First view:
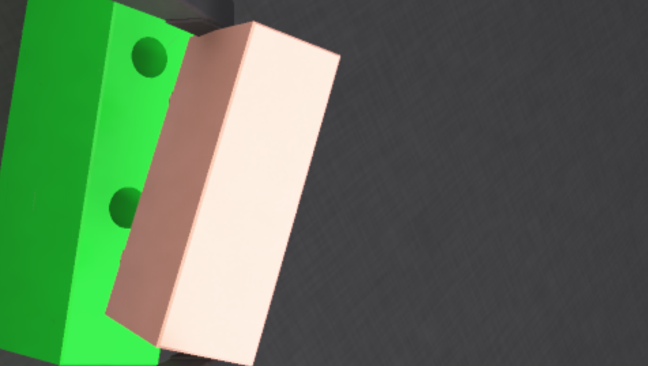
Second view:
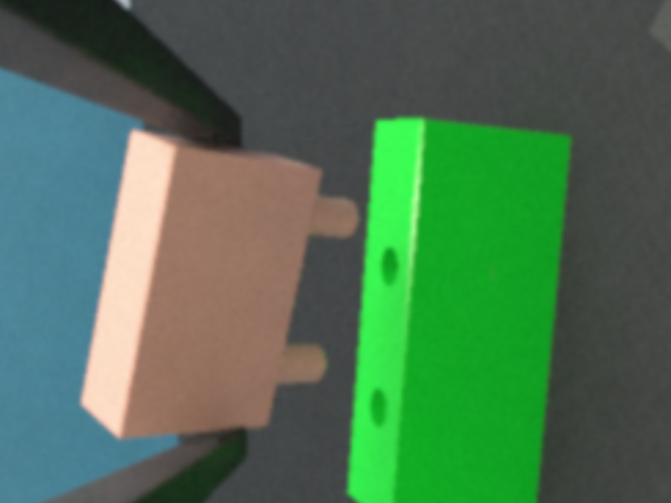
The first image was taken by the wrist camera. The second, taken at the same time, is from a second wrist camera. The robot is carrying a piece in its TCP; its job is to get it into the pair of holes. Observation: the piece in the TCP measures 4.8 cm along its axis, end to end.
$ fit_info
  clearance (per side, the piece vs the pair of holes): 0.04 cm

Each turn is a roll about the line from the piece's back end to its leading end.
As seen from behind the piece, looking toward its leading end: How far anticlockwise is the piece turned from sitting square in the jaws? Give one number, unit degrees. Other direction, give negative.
-17

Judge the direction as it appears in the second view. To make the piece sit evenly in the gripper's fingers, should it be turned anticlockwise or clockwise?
Anticlockwise

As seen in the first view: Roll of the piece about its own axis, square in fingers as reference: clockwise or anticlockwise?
Clockwise

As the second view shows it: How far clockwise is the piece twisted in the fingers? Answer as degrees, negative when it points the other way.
17
